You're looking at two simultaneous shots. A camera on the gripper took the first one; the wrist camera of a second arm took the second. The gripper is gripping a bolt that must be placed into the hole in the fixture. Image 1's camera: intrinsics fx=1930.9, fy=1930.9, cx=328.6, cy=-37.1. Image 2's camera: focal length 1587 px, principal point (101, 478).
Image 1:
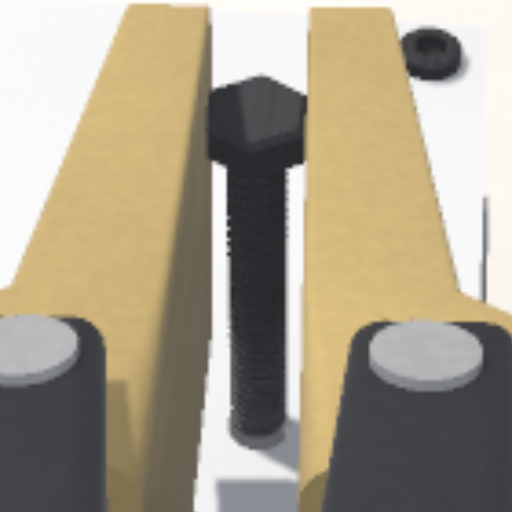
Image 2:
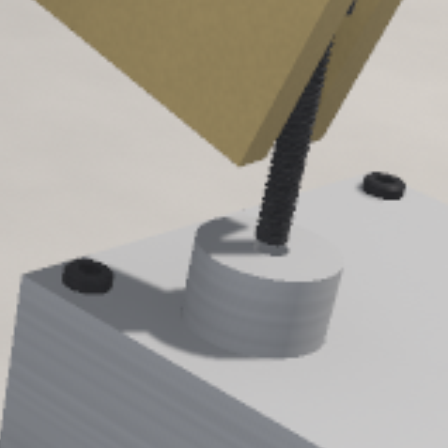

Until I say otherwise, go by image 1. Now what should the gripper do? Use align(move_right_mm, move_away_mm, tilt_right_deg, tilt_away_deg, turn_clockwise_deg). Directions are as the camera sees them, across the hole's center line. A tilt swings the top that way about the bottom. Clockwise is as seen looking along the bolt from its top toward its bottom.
align(0.0, 0.1, 0, 0, 0)
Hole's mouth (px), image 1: (259, 424)
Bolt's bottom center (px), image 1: (259, 416)
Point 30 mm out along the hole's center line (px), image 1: (256, 110)
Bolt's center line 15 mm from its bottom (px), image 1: (257, 269)
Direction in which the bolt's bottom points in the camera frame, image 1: [-0.02, 0.79, 0.61]
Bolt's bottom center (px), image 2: (270, 239)
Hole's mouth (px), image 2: (269, 247)
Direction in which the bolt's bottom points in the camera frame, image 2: [-0.15, 0.83, 0.53]
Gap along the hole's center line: 1.0 mm
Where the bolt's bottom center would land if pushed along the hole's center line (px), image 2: (269, 247)
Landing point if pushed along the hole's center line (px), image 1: (259, 426)
